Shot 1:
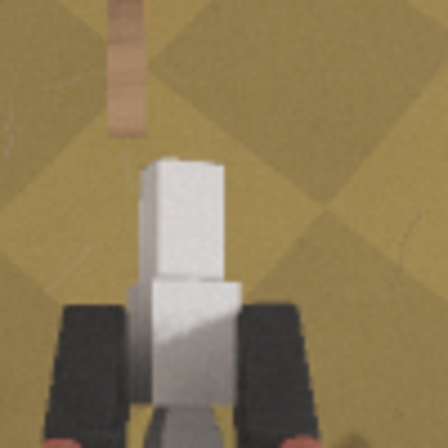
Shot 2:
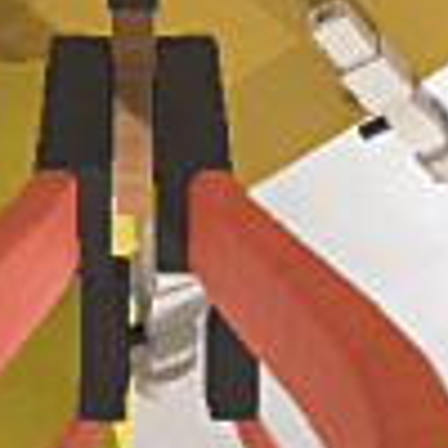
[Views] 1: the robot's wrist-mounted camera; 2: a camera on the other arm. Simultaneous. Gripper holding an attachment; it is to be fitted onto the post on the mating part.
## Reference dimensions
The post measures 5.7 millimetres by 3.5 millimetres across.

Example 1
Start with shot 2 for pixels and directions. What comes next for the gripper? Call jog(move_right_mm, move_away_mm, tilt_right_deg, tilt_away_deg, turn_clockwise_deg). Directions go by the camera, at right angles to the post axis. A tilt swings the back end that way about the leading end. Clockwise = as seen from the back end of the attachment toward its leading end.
jog(-7.9, -0.1, 1, -3, -22)
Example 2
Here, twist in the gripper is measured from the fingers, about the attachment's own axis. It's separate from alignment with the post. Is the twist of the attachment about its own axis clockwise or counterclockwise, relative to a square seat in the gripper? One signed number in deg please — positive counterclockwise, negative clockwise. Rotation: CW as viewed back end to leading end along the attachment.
-22
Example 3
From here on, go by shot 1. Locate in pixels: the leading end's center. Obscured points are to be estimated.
(181, 166)
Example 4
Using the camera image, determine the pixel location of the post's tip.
(127, 136)
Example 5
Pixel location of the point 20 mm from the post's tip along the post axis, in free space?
(129, 266)
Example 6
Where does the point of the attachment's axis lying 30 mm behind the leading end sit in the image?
(182, 368)
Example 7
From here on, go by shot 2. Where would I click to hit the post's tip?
(133, 206)
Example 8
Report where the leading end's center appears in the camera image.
(179, 221)
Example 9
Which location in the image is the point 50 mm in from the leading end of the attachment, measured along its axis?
(166, 329)
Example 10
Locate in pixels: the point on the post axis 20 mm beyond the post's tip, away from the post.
(133, 261)
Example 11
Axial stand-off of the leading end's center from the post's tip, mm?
5.0 mm
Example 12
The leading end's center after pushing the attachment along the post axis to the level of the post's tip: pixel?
(180, 207)
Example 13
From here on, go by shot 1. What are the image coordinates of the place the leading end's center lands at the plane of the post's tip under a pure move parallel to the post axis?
(180, 134)
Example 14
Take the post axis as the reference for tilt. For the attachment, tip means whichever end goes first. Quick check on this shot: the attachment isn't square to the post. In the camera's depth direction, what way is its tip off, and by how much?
Toward the camera, 3°
